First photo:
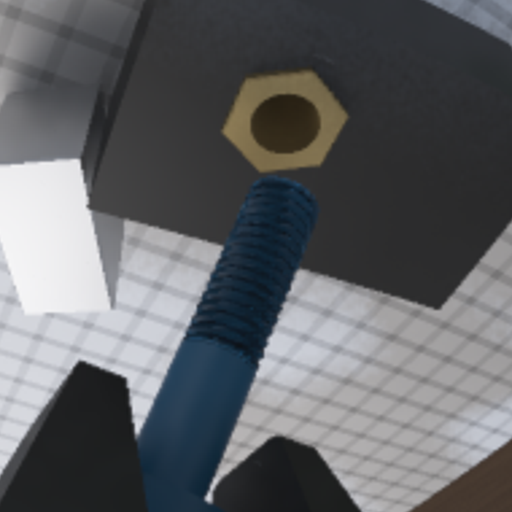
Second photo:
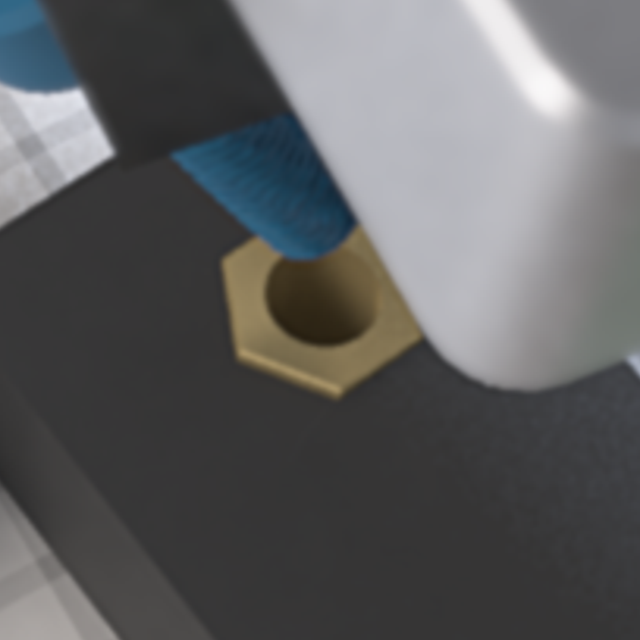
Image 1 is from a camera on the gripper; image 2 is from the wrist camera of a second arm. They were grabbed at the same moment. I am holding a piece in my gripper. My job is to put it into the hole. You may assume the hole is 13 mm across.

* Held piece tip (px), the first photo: (285, 199)
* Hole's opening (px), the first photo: (285, 124)
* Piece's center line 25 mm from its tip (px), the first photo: (229, 332)
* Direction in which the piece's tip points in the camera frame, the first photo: [0.38, -0.84, 0.39]
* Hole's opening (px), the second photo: (322, 294)
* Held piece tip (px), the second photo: (313, 208)
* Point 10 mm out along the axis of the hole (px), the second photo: (329, 253)
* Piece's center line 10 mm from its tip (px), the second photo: (272, 168)
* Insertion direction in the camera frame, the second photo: [0.03, 0.51, 0.86]
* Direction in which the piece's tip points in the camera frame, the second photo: [0.49, 0.43, 0.76]
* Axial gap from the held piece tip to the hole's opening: 20.6 mm
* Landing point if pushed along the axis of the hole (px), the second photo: (299, 297)
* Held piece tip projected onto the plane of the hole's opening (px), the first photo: (274, 132)
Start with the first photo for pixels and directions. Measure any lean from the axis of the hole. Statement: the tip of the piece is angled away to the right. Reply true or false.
true
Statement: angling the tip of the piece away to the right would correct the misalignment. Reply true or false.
false
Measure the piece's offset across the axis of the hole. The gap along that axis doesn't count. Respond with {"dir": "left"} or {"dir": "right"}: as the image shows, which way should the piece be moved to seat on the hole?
{"dir": "right"}
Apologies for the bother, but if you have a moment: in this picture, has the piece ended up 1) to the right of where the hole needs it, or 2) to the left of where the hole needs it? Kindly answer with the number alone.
2
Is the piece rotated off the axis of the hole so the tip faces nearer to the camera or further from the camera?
Nearer
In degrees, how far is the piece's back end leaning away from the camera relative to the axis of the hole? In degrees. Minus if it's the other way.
12
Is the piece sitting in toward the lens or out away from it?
out
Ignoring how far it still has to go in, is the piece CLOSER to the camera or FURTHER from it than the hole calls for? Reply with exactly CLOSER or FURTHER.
FURTHER
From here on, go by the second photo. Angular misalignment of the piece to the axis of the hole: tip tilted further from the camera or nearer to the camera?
Further
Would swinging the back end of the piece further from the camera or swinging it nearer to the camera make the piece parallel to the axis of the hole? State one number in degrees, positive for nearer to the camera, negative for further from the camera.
-7
